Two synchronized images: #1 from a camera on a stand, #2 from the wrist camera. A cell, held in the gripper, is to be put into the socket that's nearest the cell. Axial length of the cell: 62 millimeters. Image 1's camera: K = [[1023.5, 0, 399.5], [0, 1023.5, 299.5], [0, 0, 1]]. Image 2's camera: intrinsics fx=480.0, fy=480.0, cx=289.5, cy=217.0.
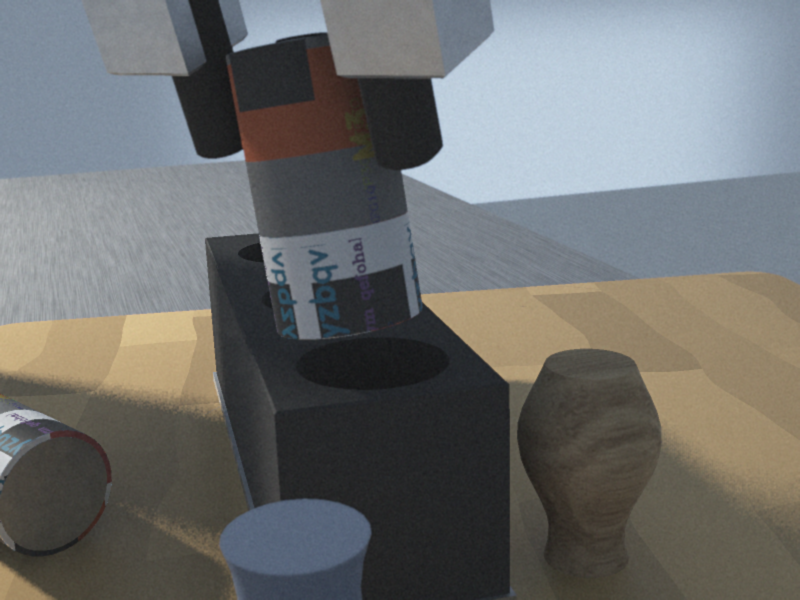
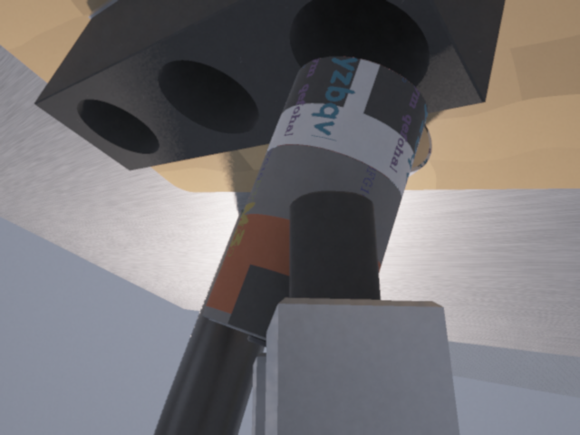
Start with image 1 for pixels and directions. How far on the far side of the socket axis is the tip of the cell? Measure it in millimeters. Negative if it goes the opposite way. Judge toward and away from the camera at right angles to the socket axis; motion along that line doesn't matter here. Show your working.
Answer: Image 1: tip at [350, 320], socket at [372, 361]
Image 2: tip at [360, 99], socket at [357, 53]
Let g be the gap along the axis, d the offset away from image 1's camera, and s the offset to the right in image 1
s ≈ -4.6 mm
In image 1 it looks 9.5 mm out along the axis: 0.94 g + 0.34 d = 9.5
In image 2 it looks 4.5 mm across the axis (right is positive): -0.84 d - 0.55 s = 4.5
Solving: g = 11.0 mm, d = -2.3 mm
So: -2.3
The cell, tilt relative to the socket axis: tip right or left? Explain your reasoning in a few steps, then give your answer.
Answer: Tip at [350, 320]
50 mm back along its center line: [311, 94]
If it were straight, that would be at [339, 92]
The difference has a component of 28.7 px left
At about 4.73 px/mm, that's 28.7 / 4.73 = 6.1 mm
Its tail end leans asin(6.1 / 50) = 7° that way, so its tip points right
So: Right
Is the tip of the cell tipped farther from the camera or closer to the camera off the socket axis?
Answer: Closer
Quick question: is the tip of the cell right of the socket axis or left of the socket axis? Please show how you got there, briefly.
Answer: Tip at [350, 320], socket at [372, 361]
Gap along the axis ≈ 10.9 mm
Pushed straight in, it lands at [352, 366]
Its miss has a component of 20.3 px left
Scale that way ≈ 4.39 px/mm
Offset = 20.3 / 4.39 = 4.6 mm
So: Left
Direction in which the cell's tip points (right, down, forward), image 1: [0.16, 0.97, 0.20]
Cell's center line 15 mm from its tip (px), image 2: [341, 153]
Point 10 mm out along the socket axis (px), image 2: [346, 83]
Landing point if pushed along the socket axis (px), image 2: [371, 66]
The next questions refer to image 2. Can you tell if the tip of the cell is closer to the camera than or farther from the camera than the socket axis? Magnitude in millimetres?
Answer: 2.7 mm farther
